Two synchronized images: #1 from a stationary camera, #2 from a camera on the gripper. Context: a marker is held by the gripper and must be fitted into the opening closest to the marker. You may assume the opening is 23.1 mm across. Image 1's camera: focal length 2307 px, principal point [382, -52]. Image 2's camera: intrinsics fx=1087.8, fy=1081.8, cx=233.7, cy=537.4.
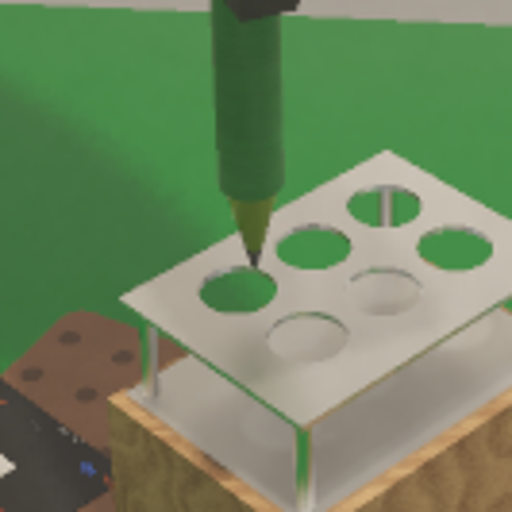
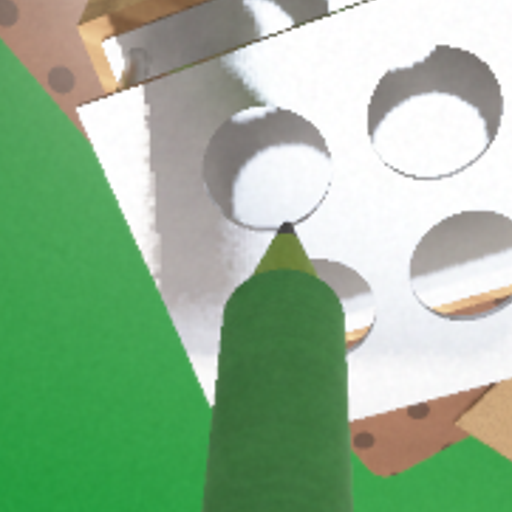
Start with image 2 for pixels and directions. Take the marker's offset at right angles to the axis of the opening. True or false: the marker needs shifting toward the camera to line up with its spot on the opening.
True
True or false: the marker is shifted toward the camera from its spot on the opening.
False
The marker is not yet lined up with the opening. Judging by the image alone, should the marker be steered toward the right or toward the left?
Toward the left
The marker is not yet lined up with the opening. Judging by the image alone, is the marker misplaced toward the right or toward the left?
Toward the right
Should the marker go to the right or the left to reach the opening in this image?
The left
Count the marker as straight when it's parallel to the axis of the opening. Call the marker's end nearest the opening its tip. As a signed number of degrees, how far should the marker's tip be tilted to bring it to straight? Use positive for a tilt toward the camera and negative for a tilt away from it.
-2°
